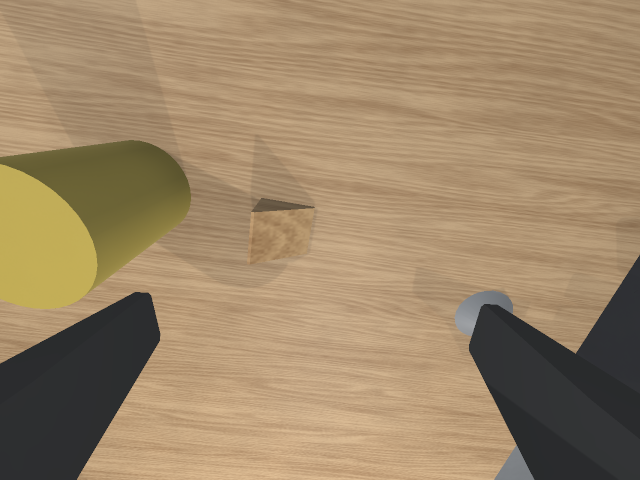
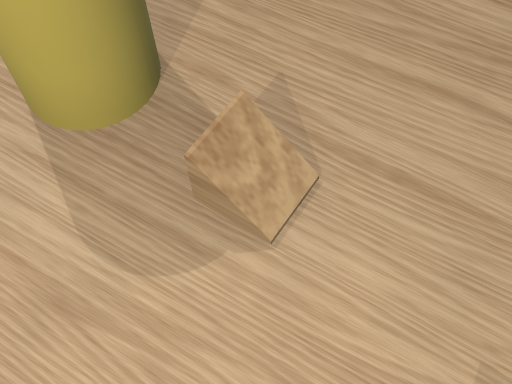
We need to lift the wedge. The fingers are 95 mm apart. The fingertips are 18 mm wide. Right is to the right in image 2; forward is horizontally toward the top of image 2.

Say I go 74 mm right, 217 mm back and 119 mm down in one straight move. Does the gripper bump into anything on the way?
No
